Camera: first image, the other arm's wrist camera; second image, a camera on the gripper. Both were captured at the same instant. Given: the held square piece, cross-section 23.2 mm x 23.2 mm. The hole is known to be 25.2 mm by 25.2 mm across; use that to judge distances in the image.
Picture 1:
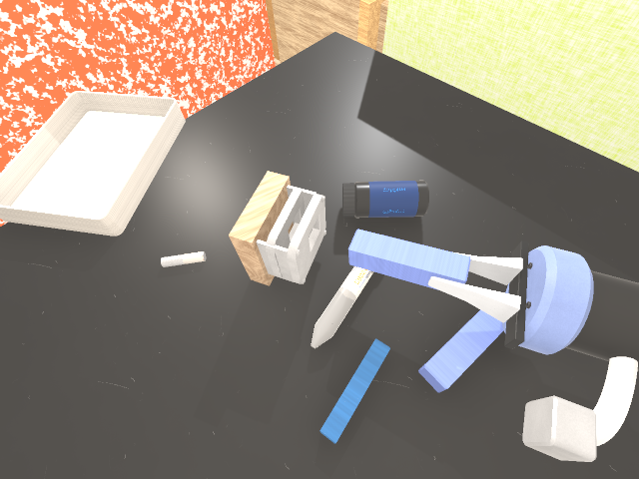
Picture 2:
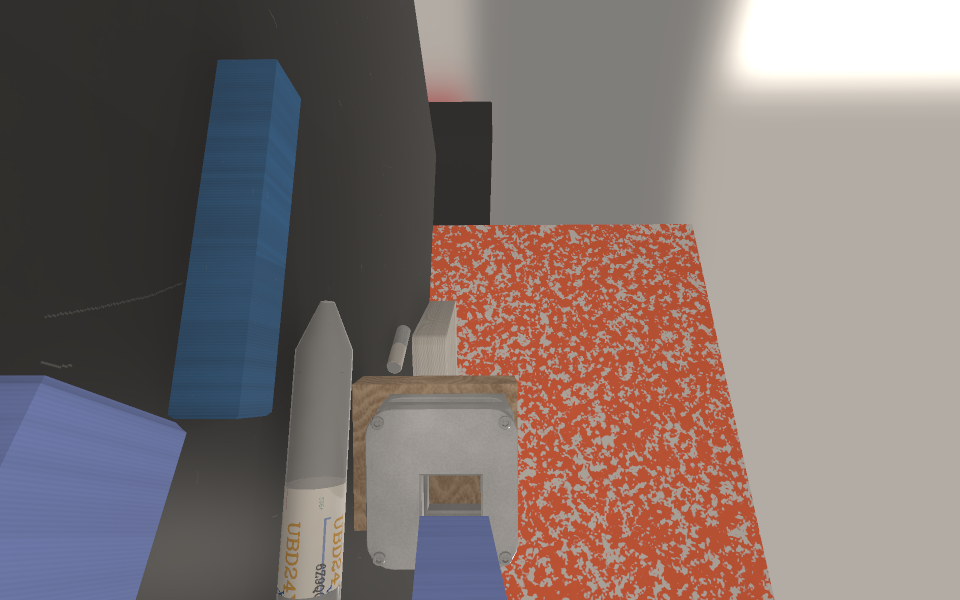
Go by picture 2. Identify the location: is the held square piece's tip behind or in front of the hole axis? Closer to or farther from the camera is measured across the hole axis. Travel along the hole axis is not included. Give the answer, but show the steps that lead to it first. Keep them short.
Picture 2: leading end at (452, 548), hole at (451, 505)
Picture 1: leading end at (352, 246), hole at (314, 233)
Let g be the gap along the axis, d the offset away from picture 2's camera, and s the offset to the right in picture 2
s ≈ 2.6 mm
In picture 2 it looks 12.8 mm out along the axis: 0.46 g + 0.89 d - 0.01 s = 12.8
In picture 1 it looks 35.0 mm out along the axis: 0.97 g + 0.15 d - 0.19 s = 35.0
Solving: g = 37.3 mm, d = -4.9 mm
Final answer: In front
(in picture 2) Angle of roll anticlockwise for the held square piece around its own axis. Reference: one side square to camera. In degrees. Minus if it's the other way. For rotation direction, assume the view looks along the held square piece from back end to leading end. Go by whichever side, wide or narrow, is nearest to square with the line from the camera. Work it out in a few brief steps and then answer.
Across its leading end, its midline runs from (421, 548) to (483, 548)
Square to the camera, that would run from (421, 551) to (483, 545)
So it's rolled about 6° clockwise
Final answer: -6
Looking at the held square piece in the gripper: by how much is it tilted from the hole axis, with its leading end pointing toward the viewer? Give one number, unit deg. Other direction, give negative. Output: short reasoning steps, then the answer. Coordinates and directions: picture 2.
Leading end at (452, 548)
20 mm back along its center line: (454, 587)
If it were straight, that would be at (448, 589)
The difference has a component of 2.4 px toward the viewer
At about 3.34 px/mm, that's 2.4 / 3.34 = 0.7 mm
Its back end leans asin(0.7 / 20) = 2° that way, so its leading end points away from the viewer
Final answer: -2
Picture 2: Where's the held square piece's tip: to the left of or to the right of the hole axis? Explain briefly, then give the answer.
Leading end at (452, 548), hole at (451, 505)
Gap along the axis ≈ 37.2 mm
Pushed straight in, it lands at (458, 495)
Its miss has a component of 6.0 px to the right
Scale that way ≈ 2.36 px/mm
Offset = 6.0 / 2.36 = 2.5 mm
Final answer: Right
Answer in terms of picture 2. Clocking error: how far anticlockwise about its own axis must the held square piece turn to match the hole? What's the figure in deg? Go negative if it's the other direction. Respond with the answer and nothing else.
3
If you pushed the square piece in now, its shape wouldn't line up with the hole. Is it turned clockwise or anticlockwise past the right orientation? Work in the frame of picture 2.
It's turned clockwise past it.
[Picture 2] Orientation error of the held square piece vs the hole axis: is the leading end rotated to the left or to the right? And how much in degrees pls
Left, 5°
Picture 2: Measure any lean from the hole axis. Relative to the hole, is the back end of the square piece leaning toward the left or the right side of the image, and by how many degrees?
Toward the right side, 5 degrees
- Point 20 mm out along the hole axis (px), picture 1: (335, 239)
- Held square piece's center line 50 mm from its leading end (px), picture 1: (410, 262)
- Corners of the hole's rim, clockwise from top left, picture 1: (319, 214), (320, 230), (310, 251), (309, 236)
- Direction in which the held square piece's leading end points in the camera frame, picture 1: [-0.92, -0.26, 0.31]
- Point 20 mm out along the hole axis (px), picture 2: (447, 532)
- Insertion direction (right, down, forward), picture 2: [0.00, -0.03, 1.00]
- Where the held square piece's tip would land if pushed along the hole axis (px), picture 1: (313, 235)
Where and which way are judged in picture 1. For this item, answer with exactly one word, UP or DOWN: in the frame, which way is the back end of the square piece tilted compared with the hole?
UP
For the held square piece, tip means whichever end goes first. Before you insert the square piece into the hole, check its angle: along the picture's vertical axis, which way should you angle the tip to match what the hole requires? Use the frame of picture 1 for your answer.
Up
